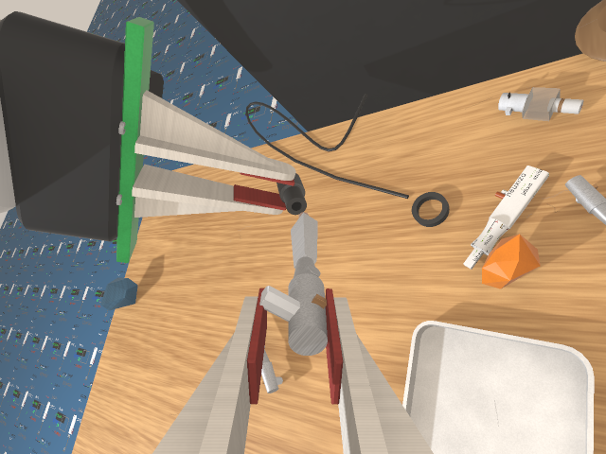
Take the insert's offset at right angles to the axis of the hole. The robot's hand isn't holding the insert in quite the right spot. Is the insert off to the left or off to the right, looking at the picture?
It's off to the right.

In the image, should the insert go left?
Yes

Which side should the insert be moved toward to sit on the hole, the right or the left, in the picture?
left

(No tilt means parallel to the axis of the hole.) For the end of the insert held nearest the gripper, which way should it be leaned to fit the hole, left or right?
right

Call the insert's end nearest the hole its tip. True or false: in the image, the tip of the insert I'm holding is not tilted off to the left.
True

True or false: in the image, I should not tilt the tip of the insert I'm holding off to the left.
False

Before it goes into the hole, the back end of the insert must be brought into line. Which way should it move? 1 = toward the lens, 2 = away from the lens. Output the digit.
2

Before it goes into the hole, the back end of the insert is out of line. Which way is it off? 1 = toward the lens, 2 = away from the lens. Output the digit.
1
